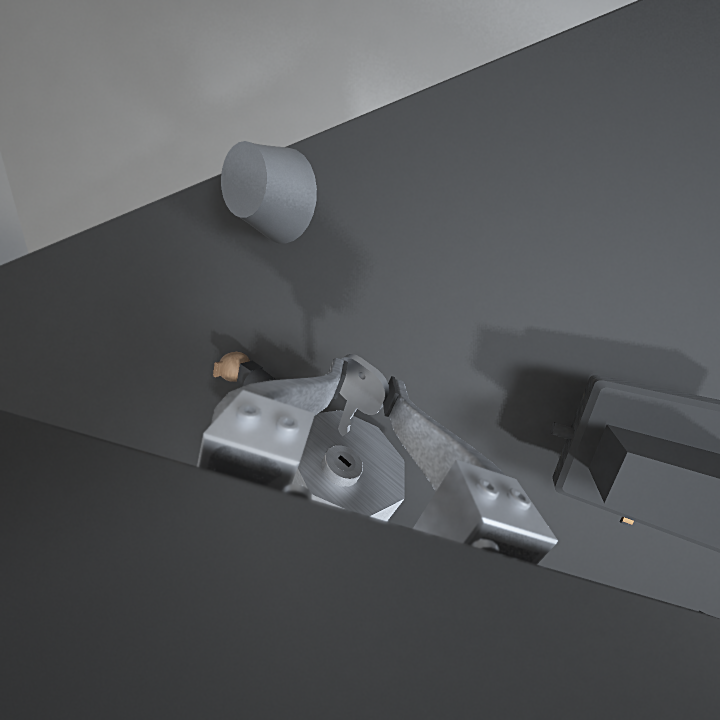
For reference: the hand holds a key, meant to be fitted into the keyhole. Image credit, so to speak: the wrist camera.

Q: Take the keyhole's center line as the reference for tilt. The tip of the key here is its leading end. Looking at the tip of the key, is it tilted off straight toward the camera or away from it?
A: Away
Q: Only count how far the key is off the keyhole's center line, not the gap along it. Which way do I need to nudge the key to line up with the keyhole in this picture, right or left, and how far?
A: Right, 8.3 mm
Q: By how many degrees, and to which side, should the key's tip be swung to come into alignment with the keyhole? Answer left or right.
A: 4.0 degrees, left
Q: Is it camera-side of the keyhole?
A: No.
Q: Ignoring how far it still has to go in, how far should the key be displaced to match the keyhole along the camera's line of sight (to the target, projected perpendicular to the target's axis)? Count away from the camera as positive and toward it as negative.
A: -15.5 mm
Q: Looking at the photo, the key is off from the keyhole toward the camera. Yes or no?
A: No
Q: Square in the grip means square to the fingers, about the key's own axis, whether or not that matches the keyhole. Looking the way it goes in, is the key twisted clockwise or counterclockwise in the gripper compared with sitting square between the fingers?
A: It's twisted clockwise in the gripper.
